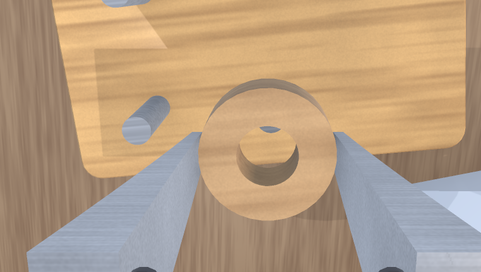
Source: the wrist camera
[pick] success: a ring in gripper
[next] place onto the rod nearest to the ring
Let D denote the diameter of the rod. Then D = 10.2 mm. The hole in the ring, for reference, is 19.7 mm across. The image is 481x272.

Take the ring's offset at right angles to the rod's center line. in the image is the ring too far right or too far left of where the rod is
too far left
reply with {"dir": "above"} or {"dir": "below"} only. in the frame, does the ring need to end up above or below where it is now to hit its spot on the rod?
{"dir": "above"}
